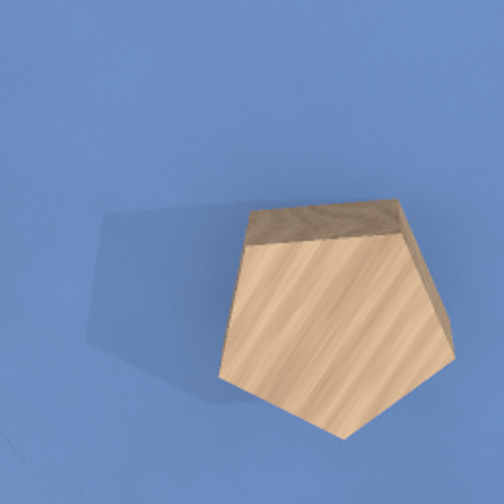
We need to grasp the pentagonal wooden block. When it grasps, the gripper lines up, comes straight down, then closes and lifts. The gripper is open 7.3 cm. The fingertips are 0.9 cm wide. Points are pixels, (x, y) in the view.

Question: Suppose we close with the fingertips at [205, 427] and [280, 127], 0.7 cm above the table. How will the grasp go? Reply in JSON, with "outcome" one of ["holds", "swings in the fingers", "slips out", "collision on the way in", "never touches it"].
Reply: {"outcome": "holds"}
